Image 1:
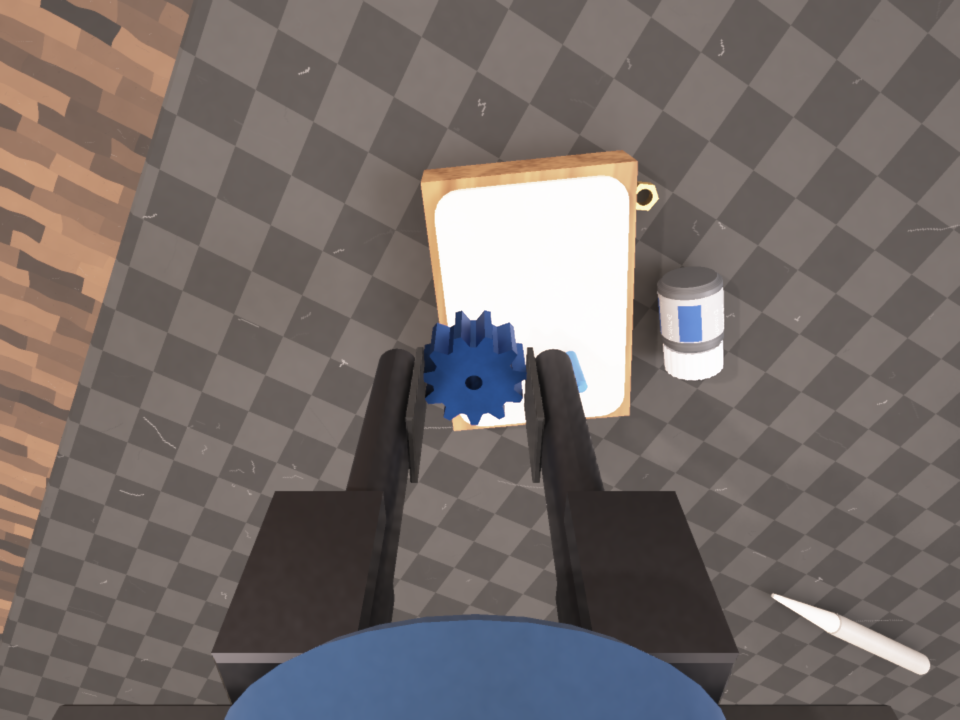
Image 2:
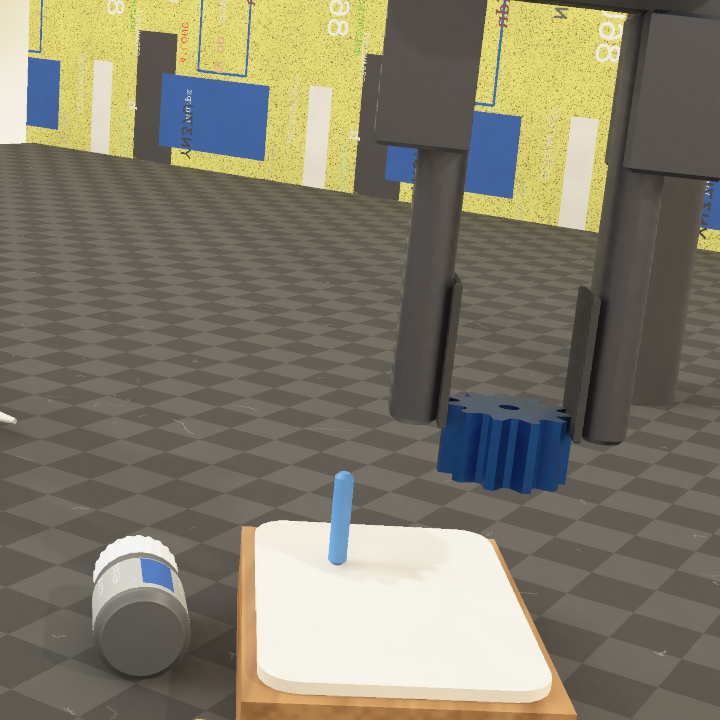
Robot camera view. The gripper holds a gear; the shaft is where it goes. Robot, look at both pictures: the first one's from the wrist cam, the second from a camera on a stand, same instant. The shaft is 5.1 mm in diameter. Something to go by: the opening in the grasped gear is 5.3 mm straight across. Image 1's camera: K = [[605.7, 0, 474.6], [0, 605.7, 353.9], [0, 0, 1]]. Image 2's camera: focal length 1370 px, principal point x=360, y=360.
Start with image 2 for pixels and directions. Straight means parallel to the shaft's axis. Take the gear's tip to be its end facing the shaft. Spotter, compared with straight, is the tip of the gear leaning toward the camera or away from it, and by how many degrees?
Toward the camera, 3.4°

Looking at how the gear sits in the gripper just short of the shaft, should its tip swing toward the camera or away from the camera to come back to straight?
Its tip should swing 3.4° away from the camera.

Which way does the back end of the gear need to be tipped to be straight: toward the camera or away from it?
The back end needs to be tipped toward the camera.

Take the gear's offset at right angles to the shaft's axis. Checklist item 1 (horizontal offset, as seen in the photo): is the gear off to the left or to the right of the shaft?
Right

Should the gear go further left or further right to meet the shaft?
left

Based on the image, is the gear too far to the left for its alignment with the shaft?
No

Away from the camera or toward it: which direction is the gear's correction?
Away from the camera.

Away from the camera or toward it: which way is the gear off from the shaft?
toward

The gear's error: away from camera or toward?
Toward the camera.
